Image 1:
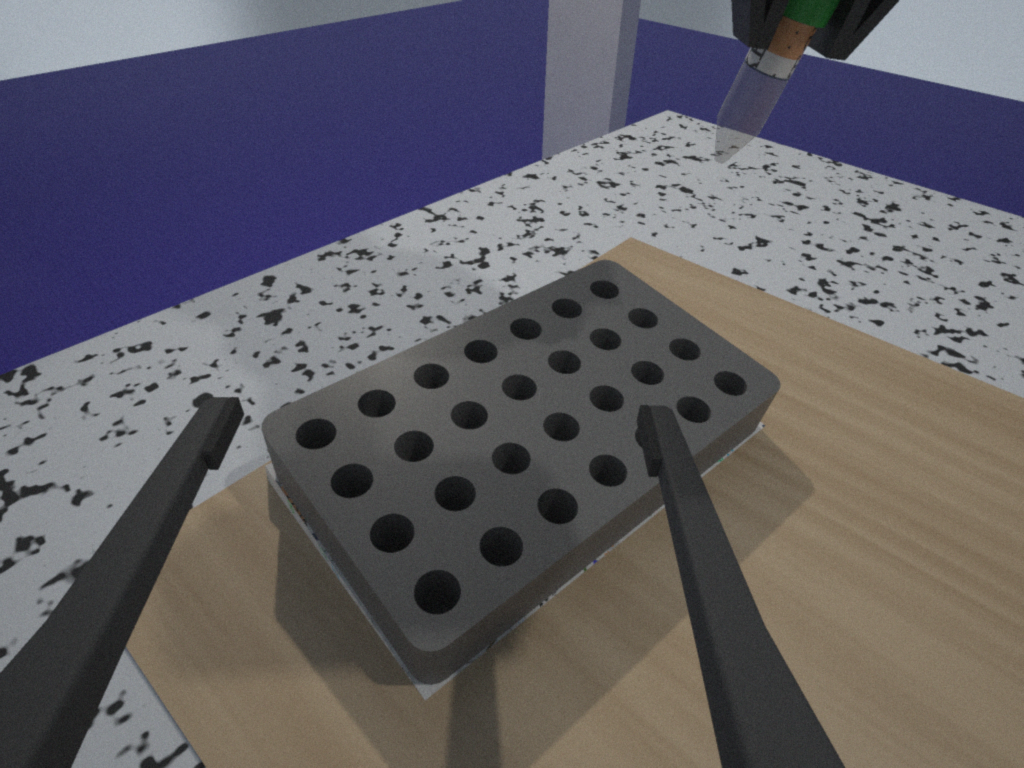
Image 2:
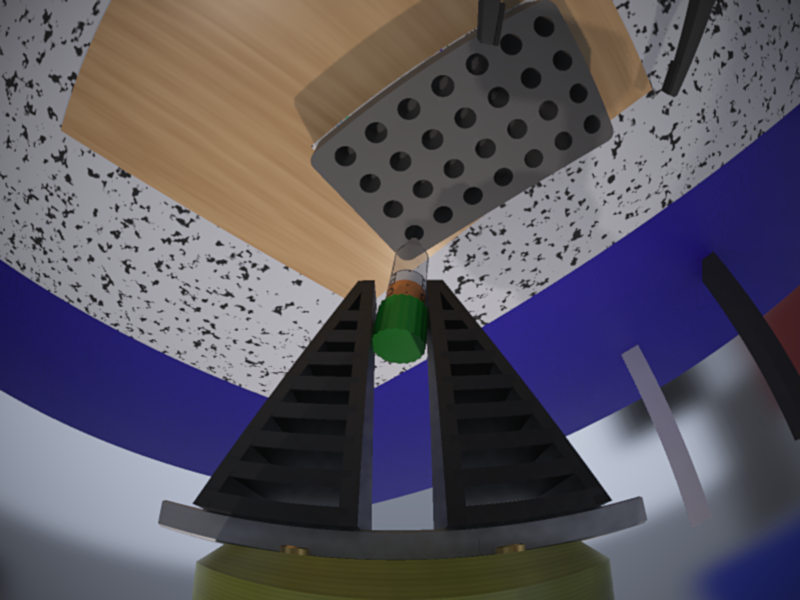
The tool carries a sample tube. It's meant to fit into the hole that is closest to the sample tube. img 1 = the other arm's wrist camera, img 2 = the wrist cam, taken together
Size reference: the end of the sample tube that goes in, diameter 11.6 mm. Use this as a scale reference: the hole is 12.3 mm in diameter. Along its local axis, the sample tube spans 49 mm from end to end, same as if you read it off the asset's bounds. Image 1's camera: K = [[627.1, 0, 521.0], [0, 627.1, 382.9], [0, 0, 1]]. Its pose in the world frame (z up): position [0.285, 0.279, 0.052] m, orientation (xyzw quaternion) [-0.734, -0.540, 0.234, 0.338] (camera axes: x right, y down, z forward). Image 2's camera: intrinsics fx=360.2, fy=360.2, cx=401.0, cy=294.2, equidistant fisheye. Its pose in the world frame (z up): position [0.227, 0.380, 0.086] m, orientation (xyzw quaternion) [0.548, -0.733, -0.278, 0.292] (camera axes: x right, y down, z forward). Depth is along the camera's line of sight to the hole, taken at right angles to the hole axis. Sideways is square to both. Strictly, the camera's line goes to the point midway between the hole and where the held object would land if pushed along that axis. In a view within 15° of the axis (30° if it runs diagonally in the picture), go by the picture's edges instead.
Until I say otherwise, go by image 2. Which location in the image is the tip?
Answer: [414, 241]

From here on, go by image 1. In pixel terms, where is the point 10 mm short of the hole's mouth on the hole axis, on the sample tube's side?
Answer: [654, 352]

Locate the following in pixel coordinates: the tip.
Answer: [719, 160]

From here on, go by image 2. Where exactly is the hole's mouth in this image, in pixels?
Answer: [400, 161]

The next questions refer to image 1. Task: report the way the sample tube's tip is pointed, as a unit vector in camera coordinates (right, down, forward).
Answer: [-0.26, 0.68, 0.69]

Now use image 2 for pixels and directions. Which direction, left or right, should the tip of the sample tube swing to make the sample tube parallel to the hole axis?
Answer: left

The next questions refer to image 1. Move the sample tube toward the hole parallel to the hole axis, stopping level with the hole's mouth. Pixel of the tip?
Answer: [645, 372]

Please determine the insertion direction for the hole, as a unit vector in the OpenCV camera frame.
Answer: [-0.10, 0.68, 0.73]

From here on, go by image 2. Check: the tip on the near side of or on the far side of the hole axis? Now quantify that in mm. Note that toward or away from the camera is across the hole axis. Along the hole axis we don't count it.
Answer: far side, 0.2 mm

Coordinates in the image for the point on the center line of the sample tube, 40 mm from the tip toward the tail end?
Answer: [401, 321]

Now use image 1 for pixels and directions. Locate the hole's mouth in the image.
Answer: [647, 372]

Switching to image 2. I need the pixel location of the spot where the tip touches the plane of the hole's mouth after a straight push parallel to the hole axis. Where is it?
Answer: [402, 161]

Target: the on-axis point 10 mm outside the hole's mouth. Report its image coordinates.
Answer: [401, 168]
